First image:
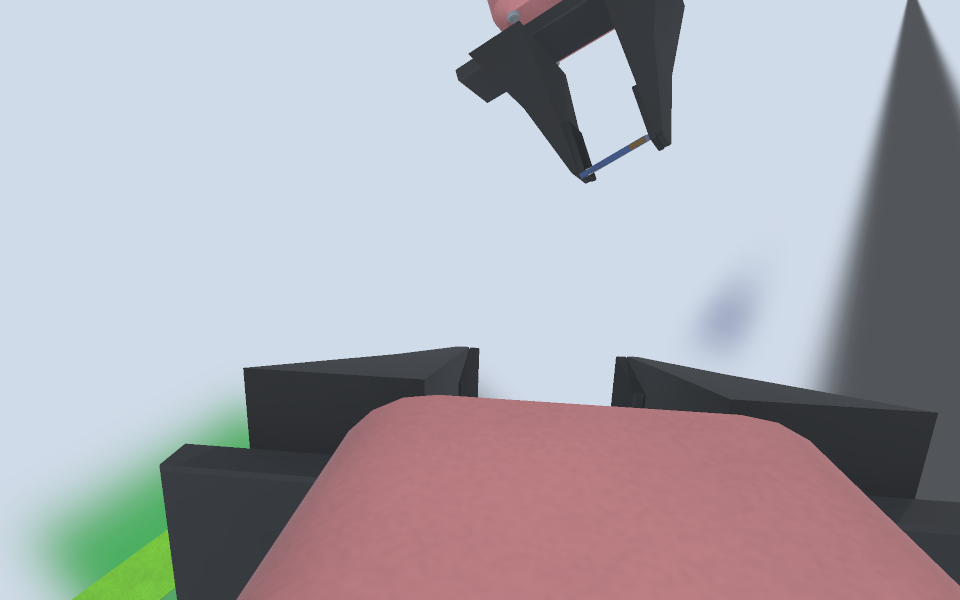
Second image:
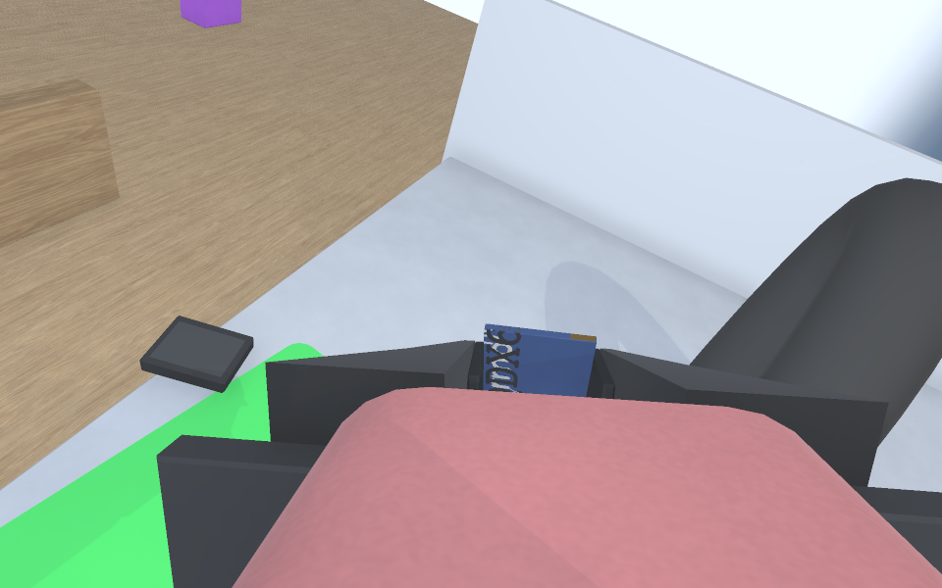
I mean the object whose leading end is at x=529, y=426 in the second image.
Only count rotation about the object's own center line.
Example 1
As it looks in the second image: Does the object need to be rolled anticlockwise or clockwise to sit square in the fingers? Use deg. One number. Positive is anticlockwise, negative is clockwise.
+5.1
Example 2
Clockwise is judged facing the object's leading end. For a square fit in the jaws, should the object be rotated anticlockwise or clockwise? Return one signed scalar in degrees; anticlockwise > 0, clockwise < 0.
-5.1
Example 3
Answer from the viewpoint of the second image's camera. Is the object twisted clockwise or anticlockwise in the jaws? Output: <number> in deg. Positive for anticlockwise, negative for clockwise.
-5.1
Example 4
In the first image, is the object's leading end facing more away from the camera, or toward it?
Toward
